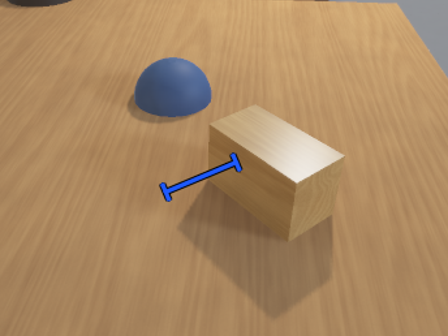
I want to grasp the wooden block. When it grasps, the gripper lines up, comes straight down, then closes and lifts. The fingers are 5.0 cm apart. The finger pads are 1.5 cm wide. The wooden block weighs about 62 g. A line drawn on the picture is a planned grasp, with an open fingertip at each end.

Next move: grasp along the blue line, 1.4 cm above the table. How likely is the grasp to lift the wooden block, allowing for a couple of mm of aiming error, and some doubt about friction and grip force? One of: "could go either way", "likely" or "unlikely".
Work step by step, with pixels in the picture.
Open fingertips: (165, 192) and (236, 162)
Way in: a finger hits the wooden block at (239, 118).
Answer: unlikely
